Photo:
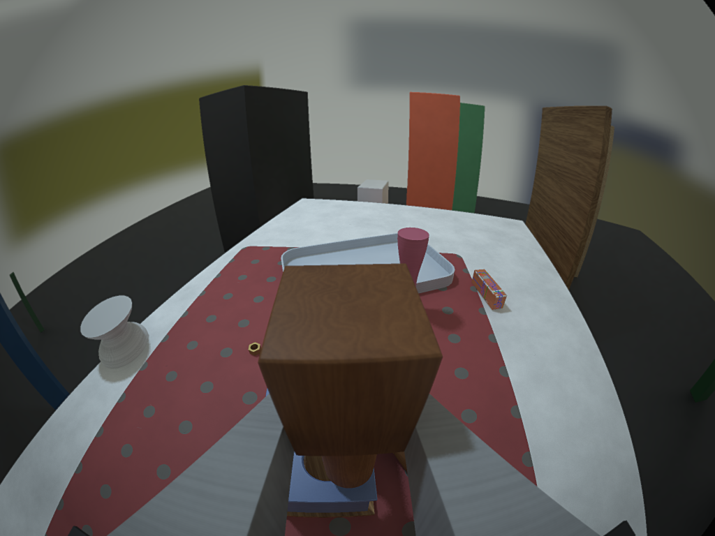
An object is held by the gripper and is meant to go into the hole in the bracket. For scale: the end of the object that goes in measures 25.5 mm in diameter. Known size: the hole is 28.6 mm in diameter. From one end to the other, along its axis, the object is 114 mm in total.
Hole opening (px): [327, 458]
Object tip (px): [349, 466]
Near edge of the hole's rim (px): [331, 480]
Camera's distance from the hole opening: 17.1 cm
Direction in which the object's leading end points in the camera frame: [0.00, 0.86, 0.51]
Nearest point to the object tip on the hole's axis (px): [326, 453]
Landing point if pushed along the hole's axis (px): [349, 471]
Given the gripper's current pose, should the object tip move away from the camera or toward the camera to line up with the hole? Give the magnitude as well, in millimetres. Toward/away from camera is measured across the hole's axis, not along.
Away, 10 mm
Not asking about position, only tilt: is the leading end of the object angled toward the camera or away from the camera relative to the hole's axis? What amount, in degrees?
Away, 1 degree
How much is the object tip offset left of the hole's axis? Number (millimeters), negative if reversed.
-11
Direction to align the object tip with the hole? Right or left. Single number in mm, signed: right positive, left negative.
-11
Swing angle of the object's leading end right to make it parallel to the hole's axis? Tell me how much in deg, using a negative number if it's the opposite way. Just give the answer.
1
